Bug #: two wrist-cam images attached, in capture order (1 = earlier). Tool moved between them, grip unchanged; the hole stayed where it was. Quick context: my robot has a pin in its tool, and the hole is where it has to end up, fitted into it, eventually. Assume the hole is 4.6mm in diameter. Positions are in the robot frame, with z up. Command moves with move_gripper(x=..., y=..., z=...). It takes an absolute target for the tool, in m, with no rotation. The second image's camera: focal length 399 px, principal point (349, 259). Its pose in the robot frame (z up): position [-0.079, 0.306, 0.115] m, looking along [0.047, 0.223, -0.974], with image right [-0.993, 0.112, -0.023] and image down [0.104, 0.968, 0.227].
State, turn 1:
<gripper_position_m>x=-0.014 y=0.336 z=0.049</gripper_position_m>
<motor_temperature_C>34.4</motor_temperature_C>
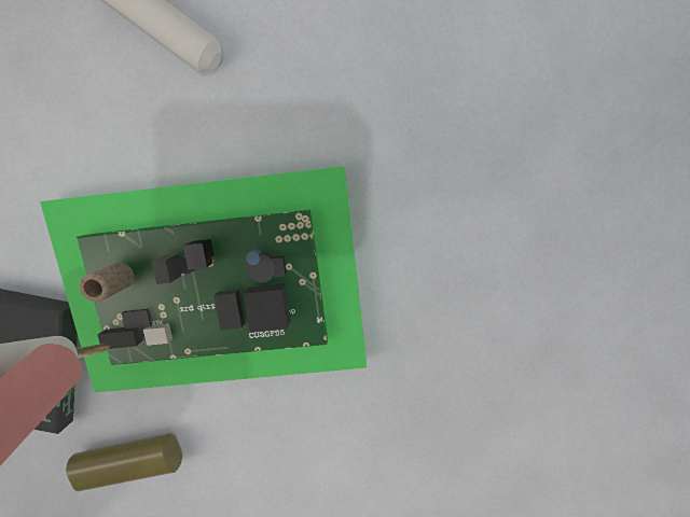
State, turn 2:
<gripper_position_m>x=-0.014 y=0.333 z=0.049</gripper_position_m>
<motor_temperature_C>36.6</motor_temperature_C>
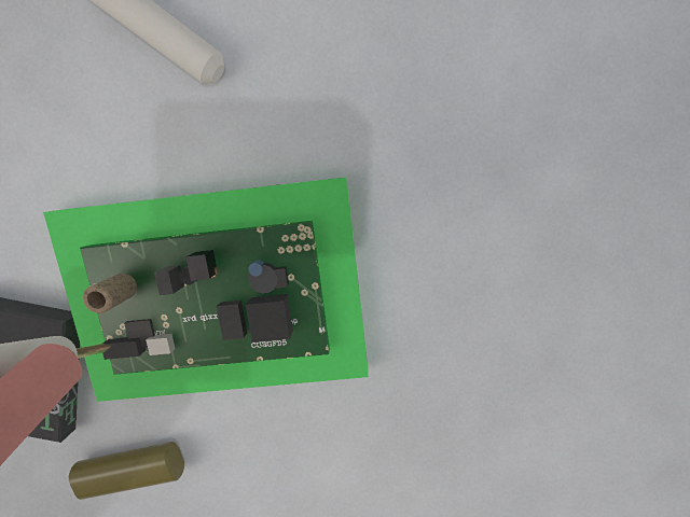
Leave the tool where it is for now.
move_gripper(x=-0.014, y=0.333, z=0.049)

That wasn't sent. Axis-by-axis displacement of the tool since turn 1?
x=0.000 y=-0.003 z=0.000

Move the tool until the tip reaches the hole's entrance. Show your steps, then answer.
Now at x=-0.014 y=0.333 z=0.049
Move by x=0.002 y=-0.012 z=-0.002
x: -0.014 + 0.002 = -0.012
y: 0.333 - 0.012 = 0.321
z: 0.049 - 0.002 = 0.047
Answer: move_gripper(x=-0.012, y=0.321, z=0.047)
